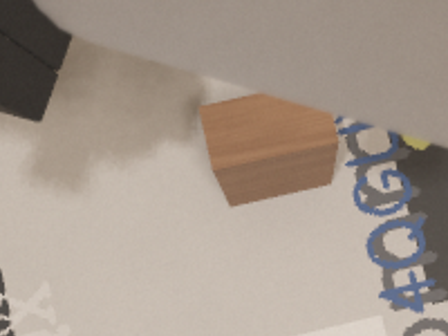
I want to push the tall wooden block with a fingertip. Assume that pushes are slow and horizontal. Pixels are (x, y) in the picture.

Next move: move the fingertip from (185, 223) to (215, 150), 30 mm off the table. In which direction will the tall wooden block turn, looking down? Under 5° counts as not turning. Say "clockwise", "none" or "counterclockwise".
clockwise
